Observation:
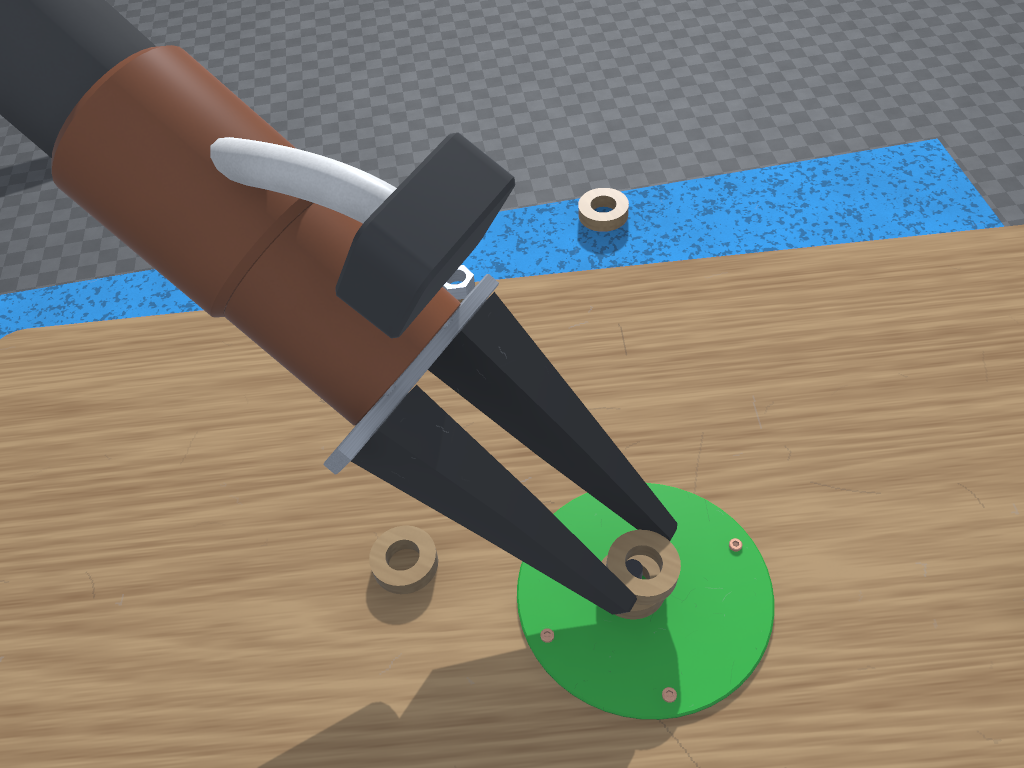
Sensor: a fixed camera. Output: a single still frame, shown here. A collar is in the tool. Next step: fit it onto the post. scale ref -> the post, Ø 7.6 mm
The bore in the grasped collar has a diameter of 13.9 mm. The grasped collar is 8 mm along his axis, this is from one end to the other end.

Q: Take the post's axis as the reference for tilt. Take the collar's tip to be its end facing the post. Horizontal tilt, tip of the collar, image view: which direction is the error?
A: Left
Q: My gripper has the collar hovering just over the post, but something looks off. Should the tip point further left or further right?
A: Further right.
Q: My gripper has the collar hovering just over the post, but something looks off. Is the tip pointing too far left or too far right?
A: Too far left.
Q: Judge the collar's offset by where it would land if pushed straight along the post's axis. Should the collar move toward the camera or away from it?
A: away
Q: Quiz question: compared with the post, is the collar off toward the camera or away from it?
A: Toward it
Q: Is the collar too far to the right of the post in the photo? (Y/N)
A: Y
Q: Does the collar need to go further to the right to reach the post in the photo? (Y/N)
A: N
